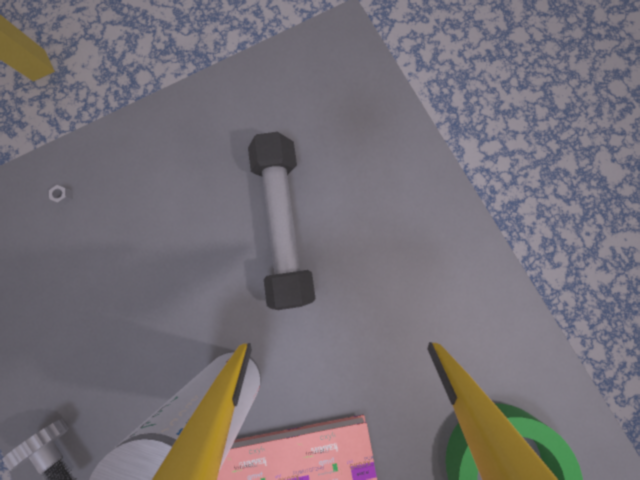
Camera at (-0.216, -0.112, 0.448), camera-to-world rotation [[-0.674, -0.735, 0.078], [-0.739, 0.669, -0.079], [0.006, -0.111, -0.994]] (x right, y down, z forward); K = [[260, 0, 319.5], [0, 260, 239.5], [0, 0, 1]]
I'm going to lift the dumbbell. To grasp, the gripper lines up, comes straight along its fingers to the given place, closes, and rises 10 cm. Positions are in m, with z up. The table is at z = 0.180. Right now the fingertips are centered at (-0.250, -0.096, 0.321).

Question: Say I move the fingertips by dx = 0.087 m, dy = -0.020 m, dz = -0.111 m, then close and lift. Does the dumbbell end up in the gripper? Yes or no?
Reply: No

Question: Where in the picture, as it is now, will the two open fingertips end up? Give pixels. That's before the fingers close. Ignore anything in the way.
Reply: (236, 224) and (326, 224)

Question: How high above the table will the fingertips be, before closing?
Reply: 0.030 m
